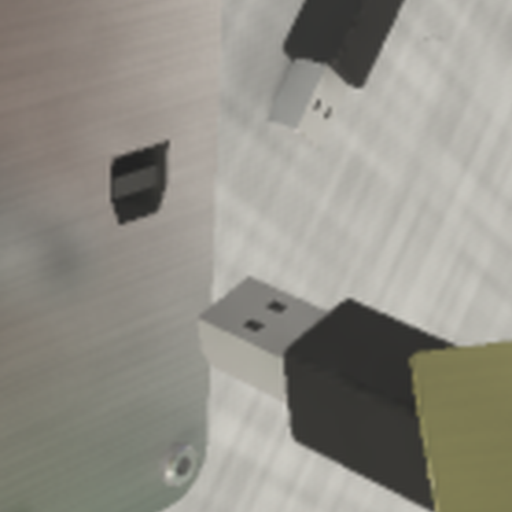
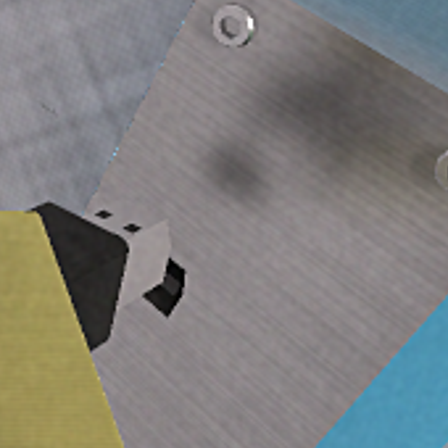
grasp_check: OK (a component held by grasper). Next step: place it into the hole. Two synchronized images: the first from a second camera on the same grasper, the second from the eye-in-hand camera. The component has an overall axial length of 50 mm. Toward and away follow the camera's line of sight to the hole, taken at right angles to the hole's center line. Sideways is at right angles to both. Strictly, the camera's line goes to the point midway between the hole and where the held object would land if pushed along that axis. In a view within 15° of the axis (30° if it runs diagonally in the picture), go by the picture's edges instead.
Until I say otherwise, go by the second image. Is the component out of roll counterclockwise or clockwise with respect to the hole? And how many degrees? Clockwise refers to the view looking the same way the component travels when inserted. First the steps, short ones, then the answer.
Across its tip, its midline runs from (107, 221) to (170, 252)
Matched to the hole, that would run from (110, 213) to (167, 260)
So it's rolled about 17° counterclockwise
Answer: 17 deg counterclockwise

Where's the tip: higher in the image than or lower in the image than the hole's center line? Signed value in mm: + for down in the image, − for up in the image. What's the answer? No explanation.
-4.6

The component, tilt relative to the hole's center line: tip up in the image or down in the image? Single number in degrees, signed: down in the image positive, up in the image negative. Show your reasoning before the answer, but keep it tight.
Tip at (138, 236)
10 mm back along its center line: (89, 263)
If it were straight, that would be at (87, 269)
The difference has a component of 4.1 px up in the image
At about 10.01 px/mm, that's 4.1 / 10.01 = 0.4 mm
Its back end leans asin(0.4 / 10) = 2° that way, so its tip points down in the image
Answer: 2

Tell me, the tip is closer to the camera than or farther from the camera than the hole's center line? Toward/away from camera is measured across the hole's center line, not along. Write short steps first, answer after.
The second image: tip at (138, 236), hole at (153, 275)
The first image: tip at (225, 323), hole at (139, 184)
Let g be the gap along the axis, d the offset away from the second image's camera, and s the offset downward in the second image
s ≈ -4.6 mm
In the second image it looks -1.3 mm out along the axis: 0.64 g + 0.77 d + 0.02 s = -1.3
In the first image it looks 12.7 mm out along the axis: 0.76 g - 0.09 d - 0.65 s = 12.7
Solving: g = 11.5 mm, d = -11.1 mm
Answer: Closer

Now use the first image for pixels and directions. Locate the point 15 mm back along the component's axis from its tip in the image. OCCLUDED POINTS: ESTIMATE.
(342, 380)

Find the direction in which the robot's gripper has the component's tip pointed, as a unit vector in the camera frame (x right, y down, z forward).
[-0.72, -0.33, 0.61]

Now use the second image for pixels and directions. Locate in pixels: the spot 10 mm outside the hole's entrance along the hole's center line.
(109, 306)

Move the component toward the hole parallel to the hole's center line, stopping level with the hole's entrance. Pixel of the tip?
(190, 202)

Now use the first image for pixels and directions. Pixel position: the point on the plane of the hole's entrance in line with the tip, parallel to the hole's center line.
(143, 291)
